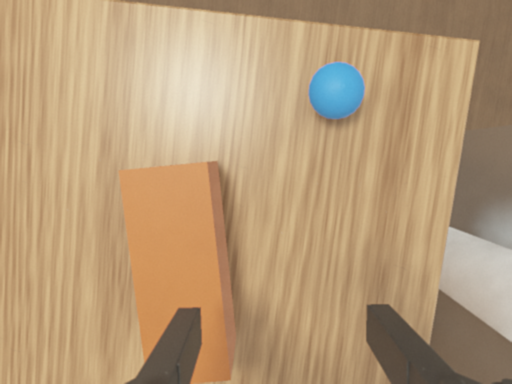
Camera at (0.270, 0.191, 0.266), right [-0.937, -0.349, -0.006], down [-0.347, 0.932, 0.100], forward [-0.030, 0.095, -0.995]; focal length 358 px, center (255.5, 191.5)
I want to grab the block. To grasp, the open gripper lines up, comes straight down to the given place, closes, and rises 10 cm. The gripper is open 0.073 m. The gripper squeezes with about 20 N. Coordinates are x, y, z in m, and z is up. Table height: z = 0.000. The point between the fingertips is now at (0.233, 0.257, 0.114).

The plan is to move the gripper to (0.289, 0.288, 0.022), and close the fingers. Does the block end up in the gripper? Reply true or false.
true
